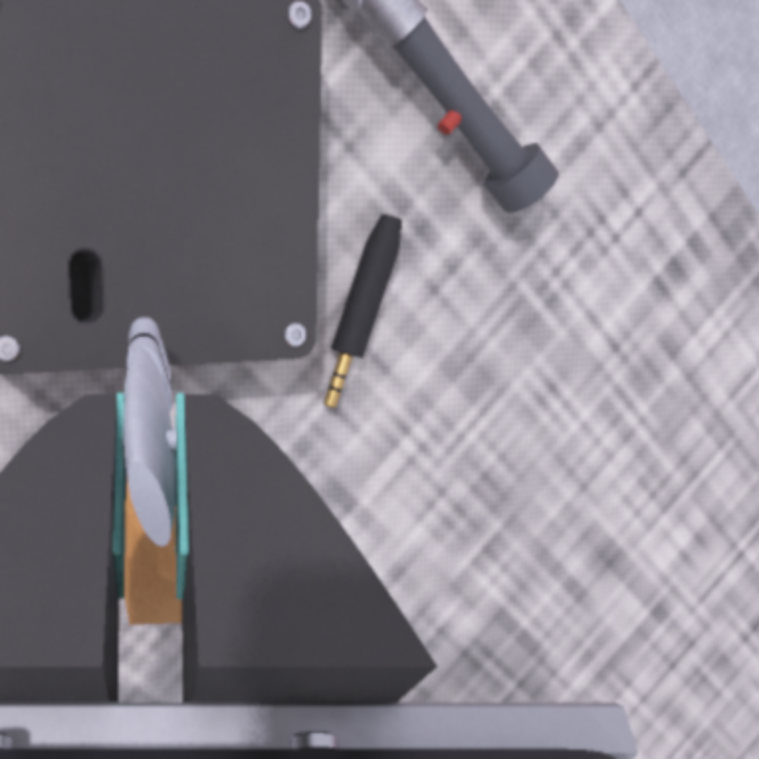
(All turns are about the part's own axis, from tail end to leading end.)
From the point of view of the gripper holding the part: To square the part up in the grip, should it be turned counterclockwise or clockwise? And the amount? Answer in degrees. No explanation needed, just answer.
clockwise, 17°
